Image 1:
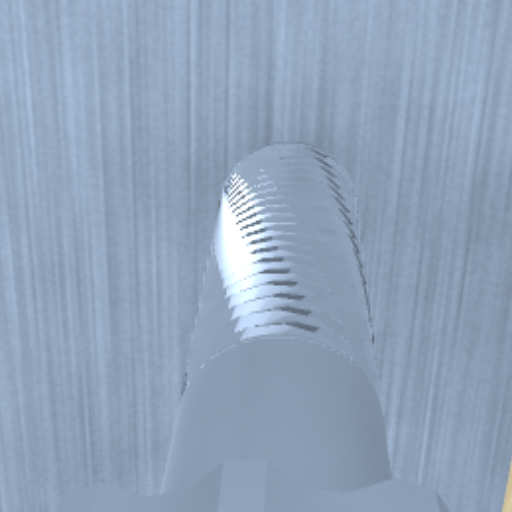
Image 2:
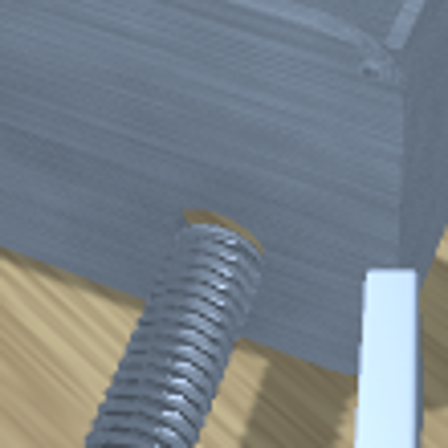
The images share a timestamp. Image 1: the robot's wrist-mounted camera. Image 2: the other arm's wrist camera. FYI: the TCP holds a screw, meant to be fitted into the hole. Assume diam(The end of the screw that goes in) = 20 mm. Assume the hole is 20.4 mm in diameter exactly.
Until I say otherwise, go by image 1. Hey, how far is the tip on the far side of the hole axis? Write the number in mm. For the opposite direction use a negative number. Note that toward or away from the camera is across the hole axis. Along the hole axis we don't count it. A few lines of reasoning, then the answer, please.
Image 1: tip at (288, 204), hole at (288, 206)
Image 2: tip at (221, 250), hole at (220, 239)
Let g be the gap along the axis, d the offset away from image 1's camera, and s the offset to the right in image 1
s ≈ 0.1 mm
In image 1 it looks -0.3 mm out along the axis: 0.41 g + 0.91 d = -0.3
In image 2 it looks 1.8 mm out along the axis: 0.9 g + 0.17 d + 0.41 s = 1.8
Solving: g = 2.2 mm, d = -1.3 mm
=> -1.3

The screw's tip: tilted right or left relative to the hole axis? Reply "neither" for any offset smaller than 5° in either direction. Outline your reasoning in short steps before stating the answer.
Tip at (288, 204)
50 mm back along its center line: (282, 362)
If it were straight, that would be at (299, 398)
The difference has a component of 14.7 px left
At about 9.48 px/mm, that's 14.7 / 9.48 = 1.6 mm
Its rear end leans asin(1.6 / 50) = 2° that way, so its tip points right
=> neither

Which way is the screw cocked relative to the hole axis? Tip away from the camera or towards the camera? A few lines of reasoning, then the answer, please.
If it were straight, the screw would be seen about 24° from end-on
It's seen about 19° from end-on
Its rear end leans 24 - 19 = 5° towards the camera, so its tip points away from the camera
=> Away

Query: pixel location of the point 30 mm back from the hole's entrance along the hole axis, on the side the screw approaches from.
(293, 306)

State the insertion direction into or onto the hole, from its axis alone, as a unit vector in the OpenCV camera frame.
[0.00, -0.51, 0.86]

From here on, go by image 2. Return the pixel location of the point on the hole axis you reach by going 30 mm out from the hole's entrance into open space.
(153, 367)

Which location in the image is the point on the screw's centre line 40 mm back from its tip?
(147, 428)

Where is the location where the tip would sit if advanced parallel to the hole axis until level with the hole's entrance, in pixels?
(226, 241)

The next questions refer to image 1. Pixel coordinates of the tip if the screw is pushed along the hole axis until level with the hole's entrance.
(288, 198)

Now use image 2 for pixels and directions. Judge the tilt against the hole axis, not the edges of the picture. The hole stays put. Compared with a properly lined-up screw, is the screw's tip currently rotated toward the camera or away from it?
The tip is rotated 4° away from the camera.

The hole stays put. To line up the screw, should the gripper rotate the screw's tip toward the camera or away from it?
Rotate the tip 4° toward the camera.
